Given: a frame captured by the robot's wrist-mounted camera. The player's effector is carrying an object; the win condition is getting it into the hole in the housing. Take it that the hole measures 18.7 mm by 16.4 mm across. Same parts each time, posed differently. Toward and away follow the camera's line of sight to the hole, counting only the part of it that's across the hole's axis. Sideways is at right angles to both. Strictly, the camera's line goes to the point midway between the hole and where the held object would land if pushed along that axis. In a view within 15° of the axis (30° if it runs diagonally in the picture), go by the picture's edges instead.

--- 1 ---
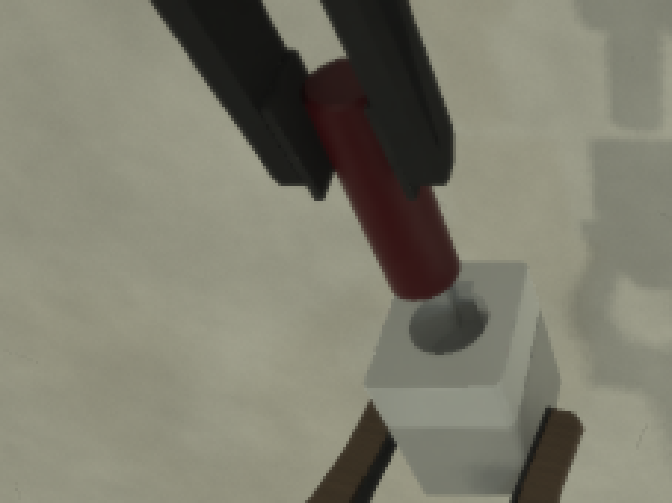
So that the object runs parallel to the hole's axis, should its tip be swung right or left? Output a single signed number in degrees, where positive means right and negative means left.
0
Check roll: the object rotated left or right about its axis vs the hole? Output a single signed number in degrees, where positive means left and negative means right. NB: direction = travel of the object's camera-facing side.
2
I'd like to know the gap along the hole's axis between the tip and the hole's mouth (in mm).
9 mm

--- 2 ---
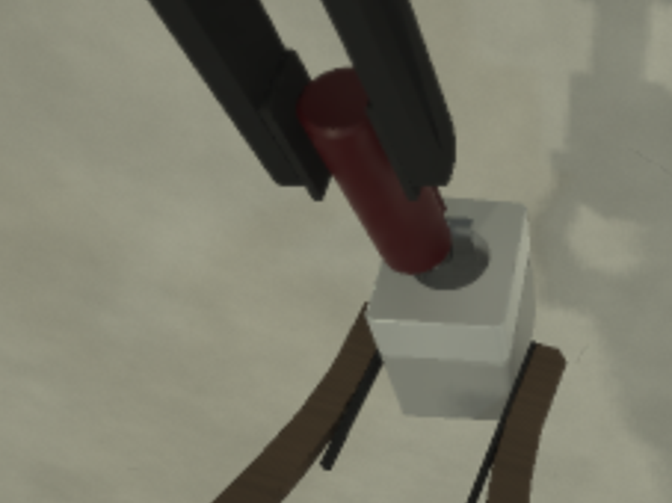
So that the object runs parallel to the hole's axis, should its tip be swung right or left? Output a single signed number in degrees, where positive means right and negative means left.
-6
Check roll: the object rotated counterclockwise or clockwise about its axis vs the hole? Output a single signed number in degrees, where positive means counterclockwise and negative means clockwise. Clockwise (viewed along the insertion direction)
-19
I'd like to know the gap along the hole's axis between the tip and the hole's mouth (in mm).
4 mm

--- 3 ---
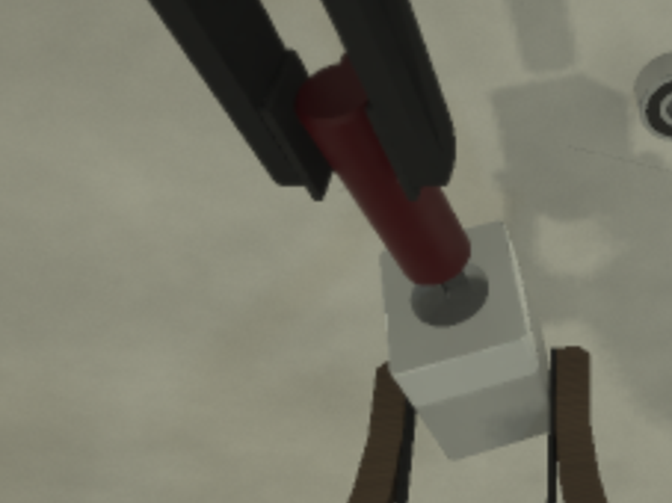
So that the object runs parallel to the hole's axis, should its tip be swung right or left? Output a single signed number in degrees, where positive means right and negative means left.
-3
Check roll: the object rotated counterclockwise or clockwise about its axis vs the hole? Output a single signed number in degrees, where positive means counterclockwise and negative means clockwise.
-18
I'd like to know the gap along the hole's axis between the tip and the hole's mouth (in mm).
9 mm

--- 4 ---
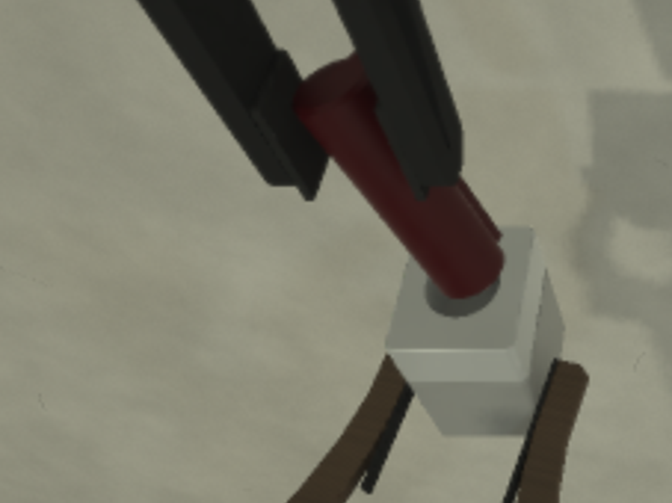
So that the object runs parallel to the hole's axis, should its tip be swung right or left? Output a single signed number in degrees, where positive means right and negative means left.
-10
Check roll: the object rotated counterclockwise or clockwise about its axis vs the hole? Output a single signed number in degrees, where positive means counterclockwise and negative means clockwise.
-20
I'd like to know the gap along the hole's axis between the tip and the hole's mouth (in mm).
15 mm

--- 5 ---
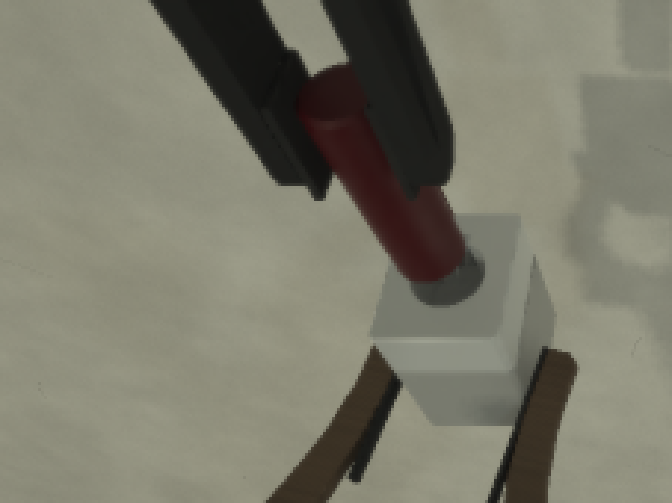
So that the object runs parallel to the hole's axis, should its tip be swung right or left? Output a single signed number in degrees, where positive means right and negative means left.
-1
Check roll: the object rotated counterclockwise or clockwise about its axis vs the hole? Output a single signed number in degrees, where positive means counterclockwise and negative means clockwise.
-9
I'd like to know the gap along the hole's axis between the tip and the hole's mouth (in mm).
11 mm

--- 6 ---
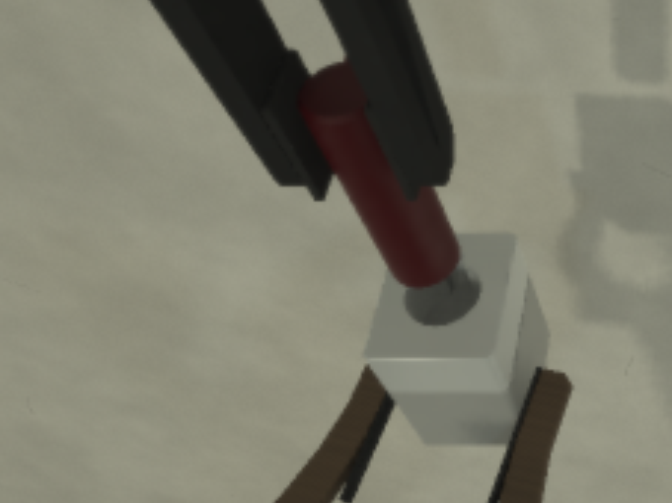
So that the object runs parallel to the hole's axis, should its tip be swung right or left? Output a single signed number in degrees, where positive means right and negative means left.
0
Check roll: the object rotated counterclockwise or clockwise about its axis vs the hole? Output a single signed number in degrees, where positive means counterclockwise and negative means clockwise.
0
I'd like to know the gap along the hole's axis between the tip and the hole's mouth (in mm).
13 mm

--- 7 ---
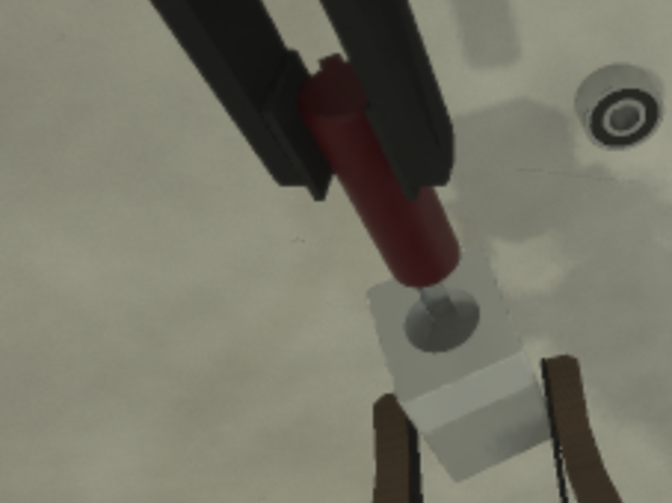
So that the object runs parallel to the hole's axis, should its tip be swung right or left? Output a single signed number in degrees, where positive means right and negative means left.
0
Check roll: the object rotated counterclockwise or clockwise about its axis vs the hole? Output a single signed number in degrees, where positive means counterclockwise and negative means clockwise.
1
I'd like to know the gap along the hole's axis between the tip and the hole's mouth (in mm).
20 mm

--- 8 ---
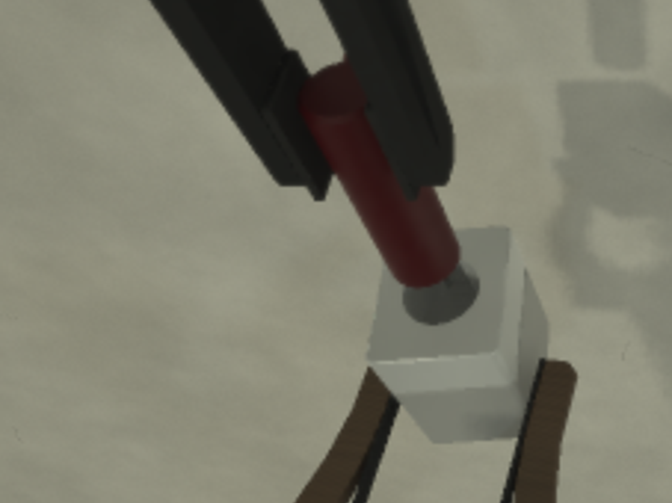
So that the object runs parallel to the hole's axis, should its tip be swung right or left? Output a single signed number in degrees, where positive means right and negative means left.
2
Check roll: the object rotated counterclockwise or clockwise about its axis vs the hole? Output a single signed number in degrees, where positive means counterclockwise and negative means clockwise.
-2
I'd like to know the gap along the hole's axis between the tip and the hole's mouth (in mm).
11 mm
